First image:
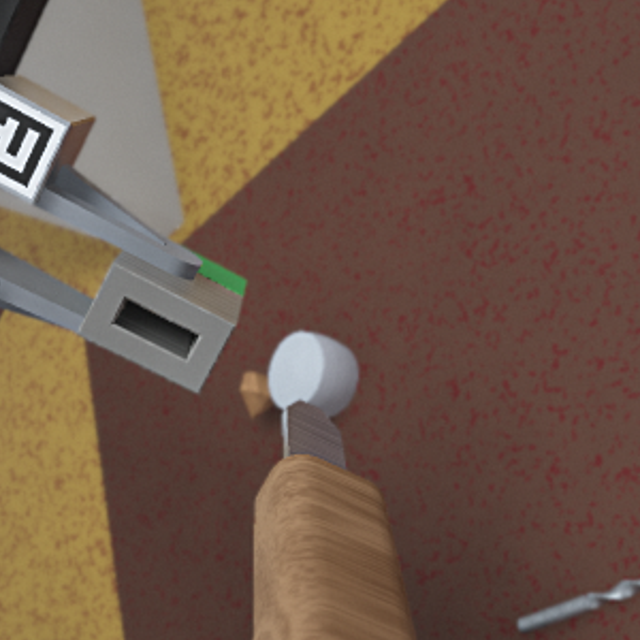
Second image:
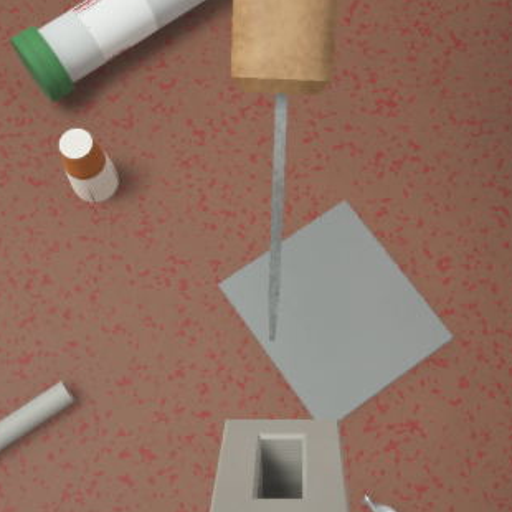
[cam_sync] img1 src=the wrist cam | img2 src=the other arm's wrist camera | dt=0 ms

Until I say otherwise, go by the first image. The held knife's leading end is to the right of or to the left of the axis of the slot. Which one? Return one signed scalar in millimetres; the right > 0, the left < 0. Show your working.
Tip at (309, 405), slot at (156, 330)
Gap along the axis ≈ 4.8 mm
Pushed straight in, it lands at (309, 397)
Its miss has a component of 163.6 px to the right
Scale that way ≈ 5.33 px/mm
Offset = 163.6 / 5.33 = 30.7 mm
Answer: 30.7
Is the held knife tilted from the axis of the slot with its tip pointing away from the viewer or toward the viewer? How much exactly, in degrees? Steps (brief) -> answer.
If it were straight, the held knife would be seen about 19° from end-on
It's seen about 23° from end-on
Its rear end leans 23 - 19 = 4° away from the viewer, so its tip points toward the viewer
Answer: toward, 4 deg
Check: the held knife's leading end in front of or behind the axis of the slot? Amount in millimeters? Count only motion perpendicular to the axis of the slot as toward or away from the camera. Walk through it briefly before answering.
The first image: tip at (309, 405), slot at (156, 330)
The second image: tip at (272, 336), slot at (281, 463)
Let g be the gap along the axis, d the offset away from the first image's camera, and s the offset to the right in the first image
s ≈ 30.7 mm
In the first image it looks 0.3 mm out along the axis: 0.29 g + 0.92 d - 0.24 s = 0.3
In the second image it looks 19.5 mm out along the axis: 0.87 g + 0.13 d + 0.47 s = 19.5
Solving: g = 4.8 mm, d = 6.8 mm
Answer: behind, 6.8 mm
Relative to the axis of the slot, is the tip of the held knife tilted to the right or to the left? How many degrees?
left, 3 deg
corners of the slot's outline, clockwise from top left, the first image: (126, 299), (198, 336), (186, 360), (113, 324)
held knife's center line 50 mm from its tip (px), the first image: (324, 540)
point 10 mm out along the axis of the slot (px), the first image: (149, 345)
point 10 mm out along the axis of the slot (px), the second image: (280, 389)
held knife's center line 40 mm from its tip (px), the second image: (282, 77)
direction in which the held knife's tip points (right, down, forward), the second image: [-0.04, 0.98, 0.21]
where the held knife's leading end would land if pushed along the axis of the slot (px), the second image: (272, 365)
